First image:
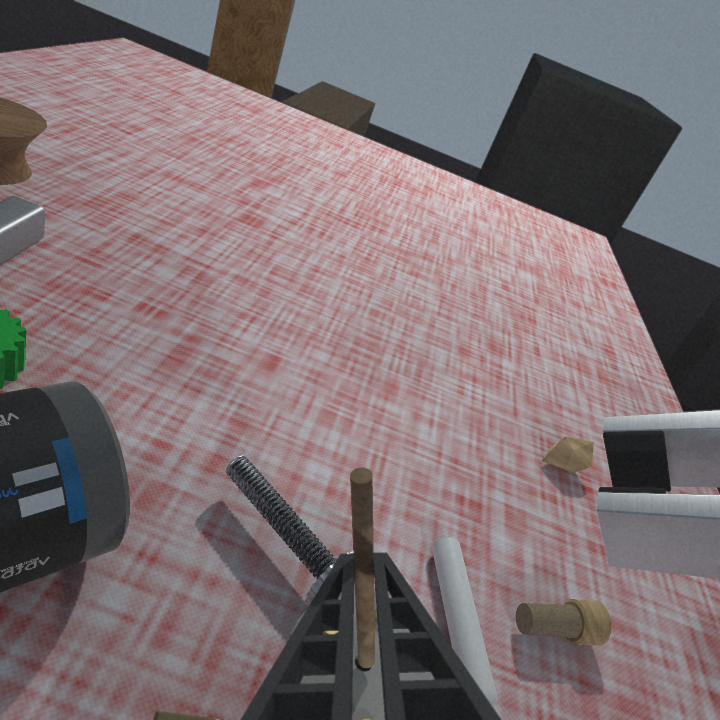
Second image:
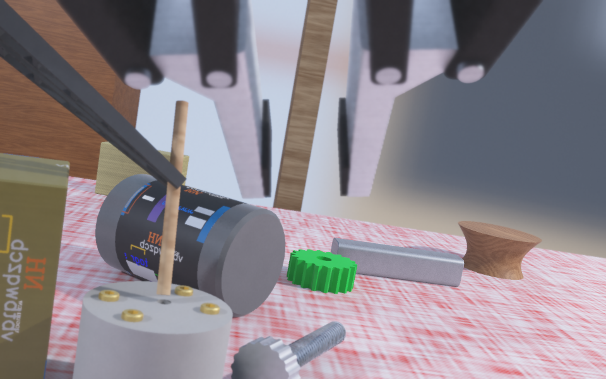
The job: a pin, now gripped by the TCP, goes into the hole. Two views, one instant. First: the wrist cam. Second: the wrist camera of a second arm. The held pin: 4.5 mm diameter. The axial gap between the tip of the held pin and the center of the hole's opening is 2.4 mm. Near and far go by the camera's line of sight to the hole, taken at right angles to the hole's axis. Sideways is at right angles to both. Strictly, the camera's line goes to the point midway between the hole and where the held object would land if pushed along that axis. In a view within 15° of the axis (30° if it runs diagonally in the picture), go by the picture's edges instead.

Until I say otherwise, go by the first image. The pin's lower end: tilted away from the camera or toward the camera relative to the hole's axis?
Away

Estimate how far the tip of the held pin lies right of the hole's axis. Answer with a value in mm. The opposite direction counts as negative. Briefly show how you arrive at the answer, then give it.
Lower end at [366, 659], hole at [363, 662]
Gap along the axis ≈ 2.4 mm
Pushed straight in, it lands at [363, 664]
Its miss has a component of 1.3 px right
Scale that way ≈ 3.98 px/mm
Offset = 1.3 / 3.98 = 0.3 mm
Answer: 0.3

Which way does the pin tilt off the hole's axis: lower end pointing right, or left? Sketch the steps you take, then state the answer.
Lower end at [366, 659]
50 mm back along its center line: [362, 531]
If it were straight, that would be at [443, 539]
The difference has a component of 71.1 px left
At about 4.78 px/mm, that's 71.1 / 4.78 = 14.9 mm
Its top leans asin(14.9 / 50) = 17° that way, so its lower end points right
Answer: Right
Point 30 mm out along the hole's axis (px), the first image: [405, 597]
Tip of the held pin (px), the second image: [163, 294]
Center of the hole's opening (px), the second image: [163, 301]
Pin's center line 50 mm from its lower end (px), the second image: [177, 148]
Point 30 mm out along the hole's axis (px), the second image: [176, 213]
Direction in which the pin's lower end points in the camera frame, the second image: [-0.06, 0.98, -0.19]
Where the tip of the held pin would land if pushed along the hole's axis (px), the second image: [162, 301]

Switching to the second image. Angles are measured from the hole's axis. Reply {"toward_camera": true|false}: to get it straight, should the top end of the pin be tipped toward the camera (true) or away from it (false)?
{"toward_camera": true}

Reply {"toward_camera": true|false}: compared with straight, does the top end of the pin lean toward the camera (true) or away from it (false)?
{"toward_camera": false}
